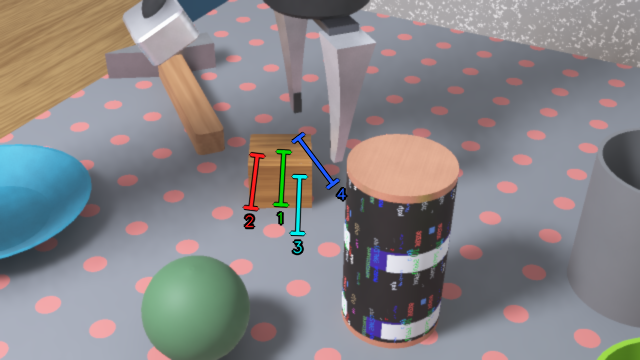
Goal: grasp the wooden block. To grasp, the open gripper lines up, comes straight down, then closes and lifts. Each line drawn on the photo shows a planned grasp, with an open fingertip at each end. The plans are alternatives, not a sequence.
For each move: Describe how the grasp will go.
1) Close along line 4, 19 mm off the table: It slips out as the fingers close.
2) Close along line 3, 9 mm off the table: A finger hits the wooden block on the way in.
